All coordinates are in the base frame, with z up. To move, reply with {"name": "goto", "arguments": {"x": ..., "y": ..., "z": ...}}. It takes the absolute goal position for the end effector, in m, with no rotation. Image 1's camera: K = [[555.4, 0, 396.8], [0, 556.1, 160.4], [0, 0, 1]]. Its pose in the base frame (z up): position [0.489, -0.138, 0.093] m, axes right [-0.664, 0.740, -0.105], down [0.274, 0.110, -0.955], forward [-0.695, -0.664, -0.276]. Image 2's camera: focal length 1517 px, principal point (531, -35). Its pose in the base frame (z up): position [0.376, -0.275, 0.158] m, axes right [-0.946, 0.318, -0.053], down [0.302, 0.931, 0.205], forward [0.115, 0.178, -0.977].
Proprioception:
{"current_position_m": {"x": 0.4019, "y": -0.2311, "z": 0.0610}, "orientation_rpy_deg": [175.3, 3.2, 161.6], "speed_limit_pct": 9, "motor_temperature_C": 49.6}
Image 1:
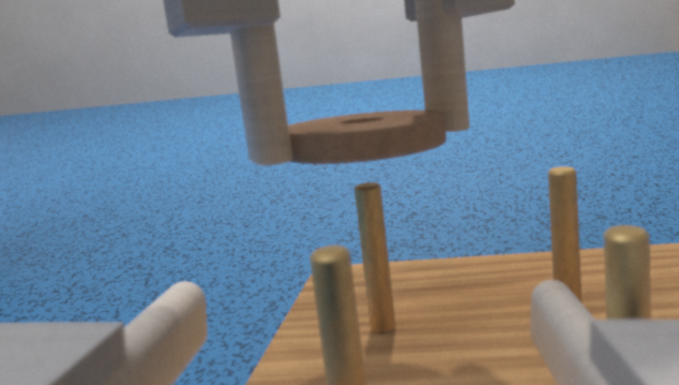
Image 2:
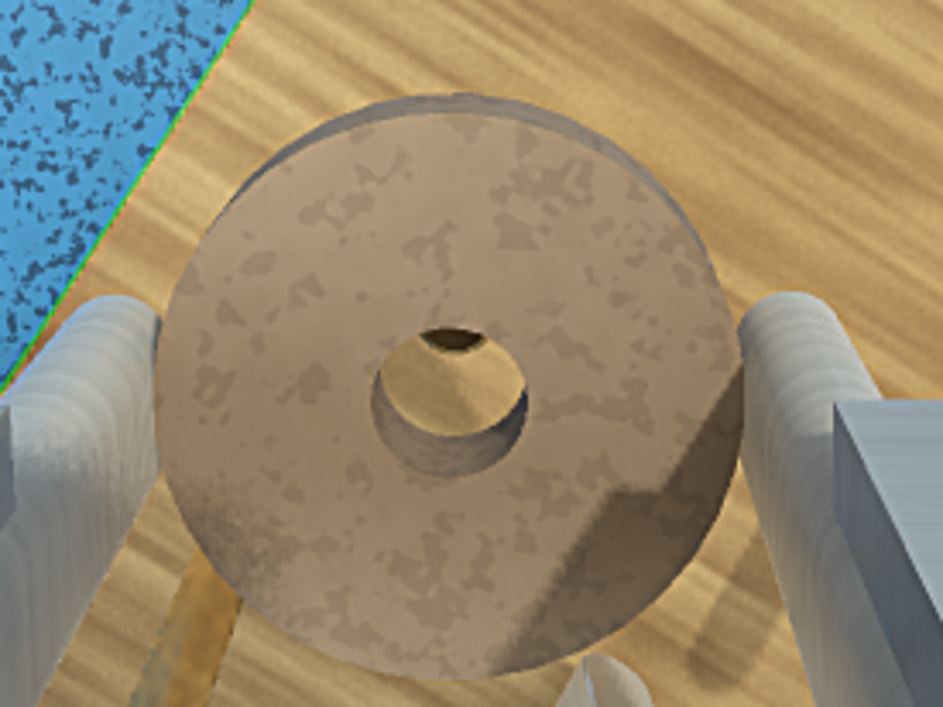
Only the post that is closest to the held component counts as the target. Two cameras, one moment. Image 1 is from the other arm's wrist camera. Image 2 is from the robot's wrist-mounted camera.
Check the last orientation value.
[175.3, 3.2, 161.6]
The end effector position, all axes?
{"x": 0.4019, "y": -0.2311, "z": 0.0610}
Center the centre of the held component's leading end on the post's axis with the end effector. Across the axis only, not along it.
{"name": "goto", "arguments": {"x": 0.4021, "y": -0.2314, "z": 0.0610}}
